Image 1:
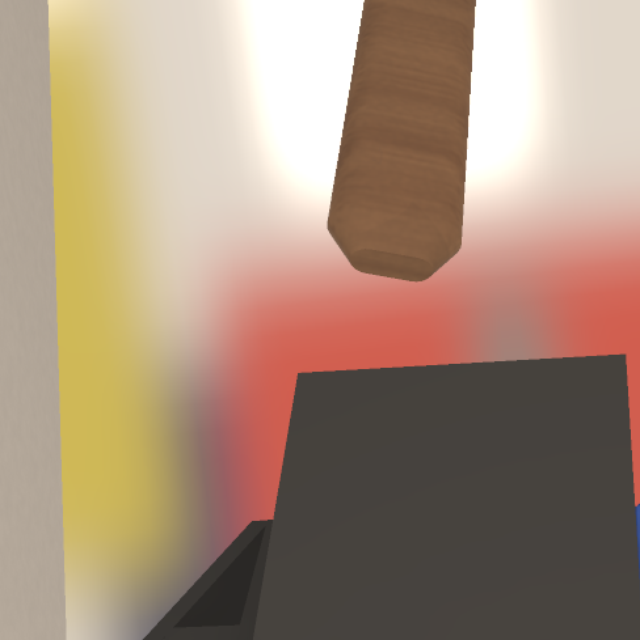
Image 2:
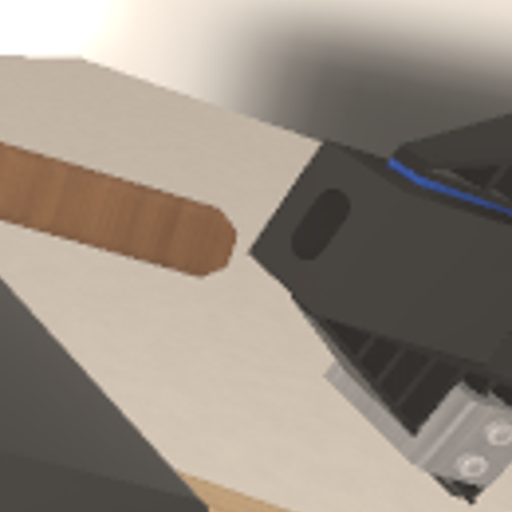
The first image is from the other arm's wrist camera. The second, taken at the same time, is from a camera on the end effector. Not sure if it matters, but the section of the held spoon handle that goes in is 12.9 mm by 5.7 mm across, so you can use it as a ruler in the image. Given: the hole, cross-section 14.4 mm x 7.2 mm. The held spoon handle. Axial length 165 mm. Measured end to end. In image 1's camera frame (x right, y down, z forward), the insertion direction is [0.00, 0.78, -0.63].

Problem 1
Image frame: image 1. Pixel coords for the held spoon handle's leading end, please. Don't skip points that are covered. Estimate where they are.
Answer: (391, 265)
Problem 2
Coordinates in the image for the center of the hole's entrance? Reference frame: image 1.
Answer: (476, 429)
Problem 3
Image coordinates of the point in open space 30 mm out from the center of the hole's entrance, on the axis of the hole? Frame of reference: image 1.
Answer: (486, 184)
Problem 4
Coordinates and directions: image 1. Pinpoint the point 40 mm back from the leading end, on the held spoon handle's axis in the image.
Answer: (420, 8)
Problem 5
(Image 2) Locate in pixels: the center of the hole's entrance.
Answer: (319, 224)
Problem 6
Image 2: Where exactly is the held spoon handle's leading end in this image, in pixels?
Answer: (225, 247)
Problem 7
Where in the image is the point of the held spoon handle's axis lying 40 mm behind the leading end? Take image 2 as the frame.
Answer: (25, 188)
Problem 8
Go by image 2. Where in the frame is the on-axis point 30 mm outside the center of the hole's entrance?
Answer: (175, 180)
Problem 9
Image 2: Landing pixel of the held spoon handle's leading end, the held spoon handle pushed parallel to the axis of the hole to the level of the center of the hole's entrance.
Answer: (305, 271)
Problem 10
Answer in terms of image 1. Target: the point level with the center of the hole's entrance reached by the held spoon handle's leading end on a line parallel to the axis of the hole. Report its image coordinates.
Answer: (374, 414)
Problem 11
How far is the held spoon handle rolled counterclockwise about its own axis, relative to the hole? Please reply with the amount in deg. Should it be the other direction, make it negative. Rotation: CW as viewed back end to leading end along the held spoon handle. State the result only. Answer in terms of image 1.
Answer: +21
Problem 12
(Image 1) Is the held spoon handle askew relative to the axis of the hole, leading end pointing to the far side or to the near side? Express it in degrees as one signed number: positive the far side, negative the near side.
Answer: 0
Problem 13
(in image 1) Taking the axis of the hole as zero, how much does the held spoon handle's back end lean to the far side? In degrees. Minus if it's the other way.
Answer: 0
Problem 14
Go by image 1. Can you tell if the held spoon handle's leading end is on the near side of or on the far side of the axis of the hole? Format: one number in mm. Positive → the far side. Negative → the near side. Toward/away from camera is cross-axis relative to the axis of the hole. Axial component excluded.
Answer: -1.3
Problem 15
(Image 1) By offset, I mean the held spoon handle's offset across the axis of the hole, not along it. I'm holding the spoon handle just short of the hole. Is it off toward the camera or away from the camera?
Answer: It's off toward the camera.
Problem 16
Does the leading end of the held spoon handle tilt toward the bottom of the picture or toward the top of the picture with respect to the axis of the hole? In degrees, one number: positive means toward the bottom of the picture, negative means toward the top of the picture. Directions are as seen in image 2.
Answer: 0
